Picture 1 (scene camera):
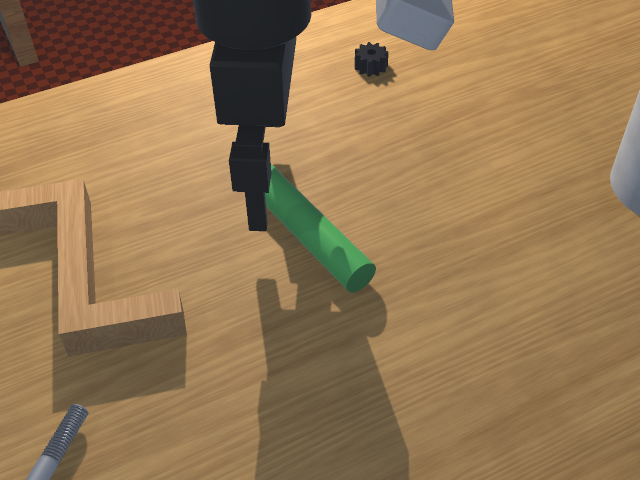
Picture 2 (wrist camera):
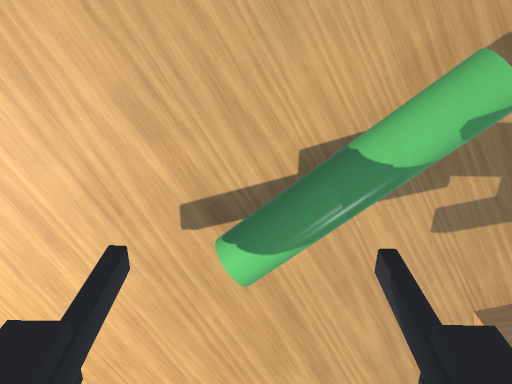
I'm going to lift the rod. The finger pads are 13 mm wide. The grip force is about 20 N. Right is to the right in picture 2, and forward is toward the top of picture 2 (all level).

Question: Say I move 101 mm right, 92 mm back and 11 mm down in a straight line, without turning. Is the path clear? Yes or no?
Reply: No
